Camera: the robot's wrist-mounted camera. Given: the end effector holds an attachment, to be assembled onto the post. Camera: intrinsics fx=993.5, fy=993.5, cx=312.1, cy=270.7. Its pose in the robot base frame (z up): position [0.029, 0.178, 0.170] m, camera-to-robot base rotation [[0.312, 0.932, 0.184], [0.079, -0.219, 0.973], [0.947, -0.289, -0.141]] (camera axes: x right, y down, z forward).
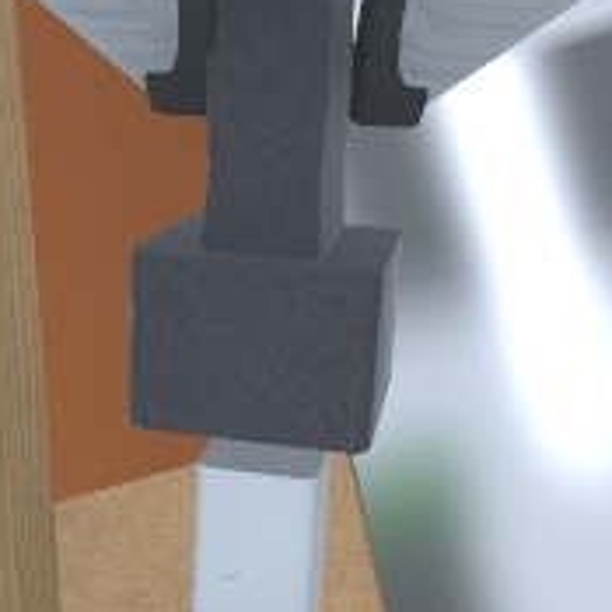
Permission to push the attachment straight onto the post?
Yes. It's lined up and straight, so push it straight on.

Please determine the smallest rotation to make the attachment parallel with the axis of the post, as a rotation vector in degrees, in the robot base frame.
[0, 0, 0]

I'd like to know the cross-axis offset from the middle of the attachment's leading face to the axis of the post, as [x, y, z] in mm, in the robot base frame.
[0.0, 0.2, 0.0]

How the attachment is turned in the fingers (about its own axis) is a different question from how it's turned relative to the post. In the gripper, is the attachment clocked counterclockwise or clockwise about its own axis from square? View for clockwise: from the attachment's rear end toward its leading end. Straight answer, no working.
Clockwise

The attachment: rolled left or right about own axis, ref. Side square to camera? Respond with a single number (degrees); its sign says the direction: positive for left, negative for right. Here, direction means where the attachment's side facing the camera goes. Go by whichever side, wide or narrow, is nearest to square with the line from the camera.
11.1
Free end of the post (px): (267, 449)
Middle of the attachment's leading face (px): (269, 400)
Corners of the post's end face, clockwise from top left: (225, 421), (334, 434), (316, 481), (193, 465)
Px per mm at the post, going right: 11.5
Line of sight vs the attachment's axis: 69.6°
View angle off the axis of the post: 66.8°
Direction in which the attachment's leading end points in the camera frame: [-0.06, 0.97, 0.22]

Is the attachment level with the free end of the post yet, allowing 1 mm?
No
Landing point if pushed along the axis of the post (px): (267, 450)
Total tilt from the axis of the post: 0.3°
